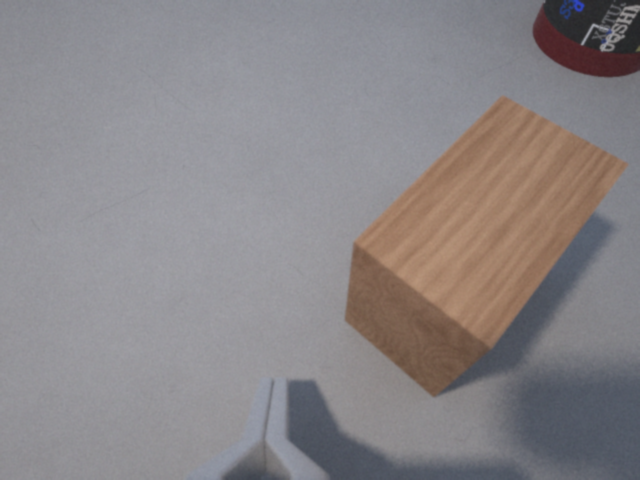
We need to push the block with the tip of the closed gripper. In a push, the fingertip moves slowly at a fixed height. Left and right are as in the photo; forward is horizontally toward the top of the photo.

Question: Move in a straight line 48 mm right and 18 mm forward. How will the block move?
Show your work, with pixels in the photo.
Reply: The push goes from (274, 394) to (414, 341).
In the photo, it goes mostly right.
The center of mass is at (466, 253). Projected to the push's height, it's at (454, 273).
The push's line passes below the center of mass.
Pushing right, below the center of mass, turns it counterclockwise.
Answer: It slides, and turns counterclockwise by about 10° (seen from above).

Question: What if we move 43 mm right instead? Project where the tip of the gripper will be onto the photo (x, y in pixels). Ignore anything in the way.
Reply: (406, 393)

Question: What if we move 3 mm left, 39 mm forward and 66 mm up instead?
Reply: (241, 174)

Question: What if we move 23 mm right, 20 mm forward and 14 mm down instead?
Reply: (341, 346)

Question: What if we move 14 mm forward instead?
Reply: (276, 352)

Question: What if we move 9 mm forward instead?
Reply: (276, 365)

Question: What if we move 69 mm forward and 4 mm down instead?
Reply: (284, 223)
